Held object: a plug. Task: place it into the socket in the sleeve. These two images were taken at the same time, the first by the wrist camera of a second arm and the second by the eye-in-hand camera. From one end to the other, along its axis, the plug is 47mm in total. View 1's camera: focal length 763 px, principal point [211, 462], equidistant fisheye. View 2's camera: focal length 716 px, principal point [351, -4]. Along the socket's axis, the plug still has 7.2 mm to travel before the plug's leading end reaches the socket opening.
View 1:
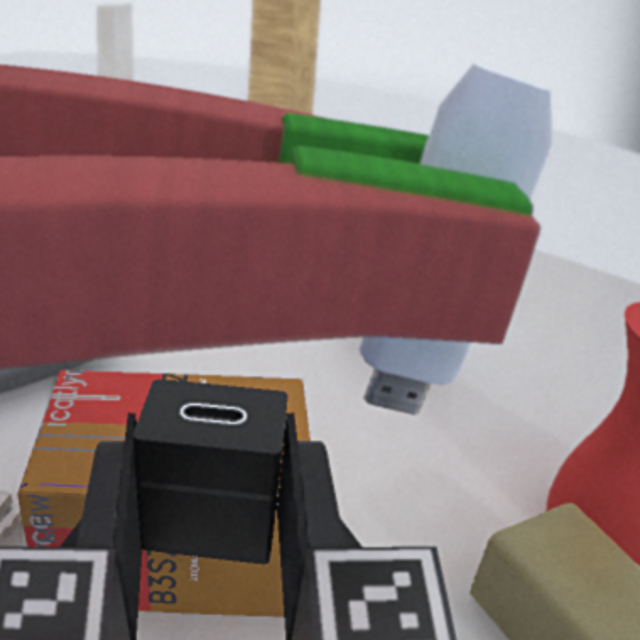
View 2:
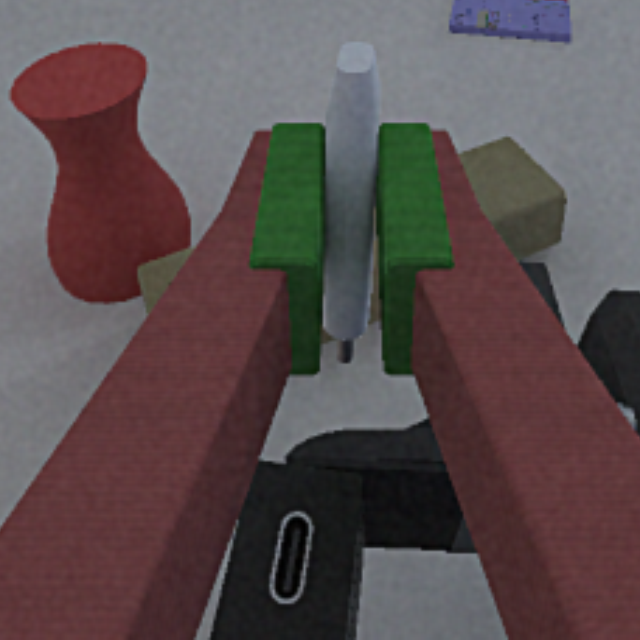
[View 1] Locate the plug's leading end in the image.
[391, 405]
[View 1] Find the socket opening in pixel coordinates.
[213, 413]
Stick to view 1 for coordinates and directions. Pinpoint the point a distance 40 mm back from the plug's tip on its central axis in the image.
[492, 135]
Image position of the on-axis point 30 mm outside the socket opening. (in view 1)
[217, 224]
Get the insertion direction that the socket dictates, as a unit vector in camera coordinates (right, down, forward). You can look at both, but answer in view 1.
[-0.02, 0.77, 0.64]
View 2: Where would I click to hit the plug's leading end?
[346, 342]
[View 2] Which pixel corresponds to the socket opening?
[291, 555]
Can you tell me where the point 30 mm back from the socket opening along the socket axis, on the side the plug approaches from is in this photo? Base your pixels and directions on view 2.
[277, 416]
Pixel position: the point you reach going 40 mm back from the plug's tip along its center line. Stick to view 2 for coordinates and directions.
[354, 108]
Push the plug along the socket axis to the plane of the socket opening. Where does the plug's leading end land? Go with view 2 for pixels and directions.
[347, 371]
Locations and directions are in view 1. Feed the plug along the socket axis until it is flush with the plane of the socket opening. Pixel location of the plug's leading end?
[383, 446]
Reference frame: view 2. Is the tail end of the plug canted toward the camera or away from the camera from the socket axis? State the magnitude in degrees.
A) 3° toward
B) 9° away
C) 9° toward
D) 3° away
B
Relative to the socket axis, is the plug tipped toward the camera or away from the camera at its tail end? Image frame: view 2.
away
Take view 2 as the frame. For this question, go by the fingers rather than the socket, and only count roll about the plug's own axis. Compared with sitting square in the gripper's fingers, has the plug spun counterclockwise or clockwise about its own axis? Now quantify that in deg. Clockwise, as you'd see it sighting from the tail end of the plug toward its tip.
clockwise, 6°
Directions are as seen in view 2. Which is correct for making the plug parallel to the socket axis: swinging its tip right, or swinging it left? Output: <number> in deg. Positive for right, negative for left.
3
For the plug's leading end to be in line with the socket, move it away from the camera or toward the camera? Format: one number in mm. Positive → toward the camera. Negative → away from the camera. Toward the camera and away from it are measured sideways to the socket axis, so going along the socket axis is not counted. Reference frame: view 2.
23.8
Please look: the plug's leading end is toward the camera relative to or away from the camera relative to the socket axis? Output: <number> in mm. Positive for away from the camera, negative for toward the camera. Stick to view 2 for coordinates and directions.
23.8
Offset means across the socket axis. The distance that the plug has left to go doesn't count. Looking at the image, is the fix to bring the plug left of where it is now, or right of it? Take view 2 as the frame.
The fix is to bring it left.
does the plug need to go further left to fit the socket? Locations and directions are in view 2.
yes
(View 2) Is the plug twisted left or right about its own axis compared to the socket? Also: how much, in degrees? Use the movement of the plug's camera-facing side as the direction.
right, 2°
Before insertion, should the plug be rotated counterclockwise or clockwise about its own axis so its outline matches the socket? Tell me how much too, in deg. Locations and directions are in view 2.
clockwise, 2°
